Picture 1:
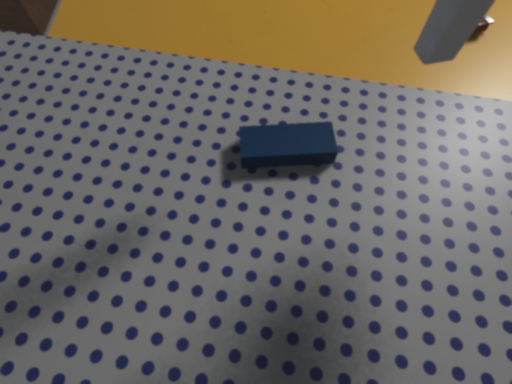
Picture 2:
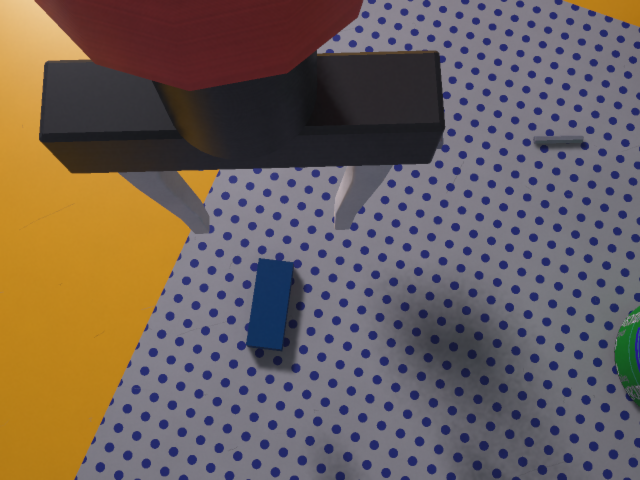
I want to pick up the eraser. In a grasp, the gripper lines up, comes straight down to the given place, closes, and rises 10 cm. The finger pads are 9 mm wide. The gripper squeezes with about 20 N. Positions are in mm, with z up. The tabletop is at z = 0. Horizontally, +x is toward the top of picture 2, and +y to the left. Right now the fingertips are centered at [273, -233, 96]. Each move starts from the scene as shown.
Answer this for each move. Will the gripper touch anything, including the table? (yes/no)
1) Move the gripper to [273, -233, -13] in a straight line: yes
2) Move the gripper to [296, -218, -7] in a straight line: yes
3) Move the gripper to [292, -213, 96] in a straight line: no
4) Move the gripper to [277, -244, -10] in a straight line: yes
